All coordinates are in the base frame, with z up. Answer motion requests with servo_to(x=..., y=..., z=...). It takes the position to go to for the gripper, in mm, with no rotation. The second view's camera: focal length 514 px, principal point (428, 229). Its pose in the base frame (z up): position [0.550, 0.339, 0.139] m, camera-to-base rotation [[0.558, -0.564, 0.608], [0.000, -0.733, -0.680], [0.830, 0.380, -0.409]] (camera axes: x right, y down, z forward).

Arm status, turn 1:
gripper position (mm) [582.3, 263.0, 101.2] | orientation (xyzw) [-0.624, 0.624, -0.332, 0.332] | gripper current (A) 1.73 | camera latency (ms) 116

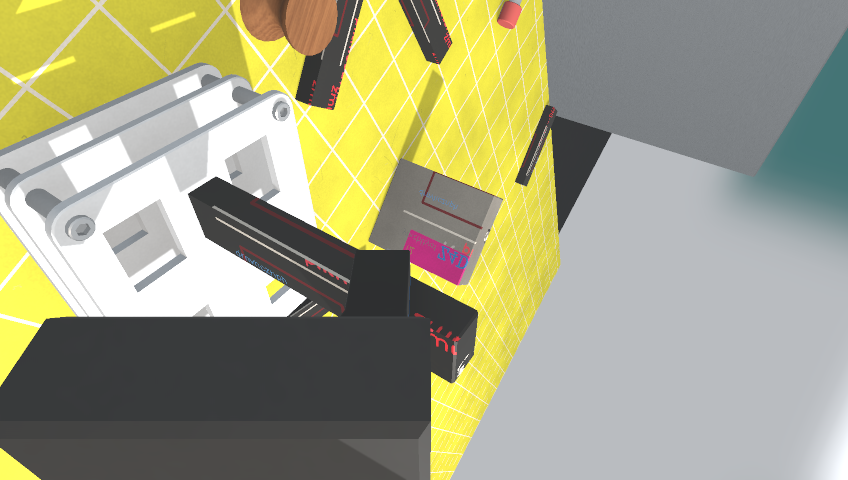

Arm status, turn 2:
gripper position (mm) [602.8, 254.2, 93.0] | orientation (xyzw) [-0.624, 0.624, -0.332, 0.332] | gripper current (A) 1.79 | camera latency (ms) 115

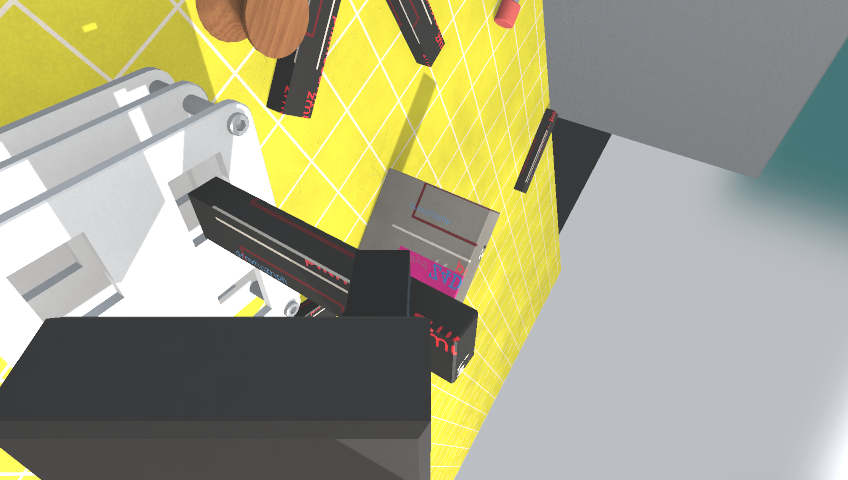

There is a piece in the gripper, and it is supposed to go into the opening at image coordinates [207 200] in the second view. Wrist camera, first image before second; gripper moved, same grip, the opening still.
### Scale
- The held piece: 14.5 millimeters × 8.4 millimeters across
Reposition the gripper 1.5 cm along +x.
servo_to(x=617.8, y=254.2, z=93.0)
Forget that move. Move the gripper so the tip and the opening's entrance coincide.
servo_to(x=603.9, y=254.7, z=91.2)
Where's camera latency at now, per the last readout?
115 ms
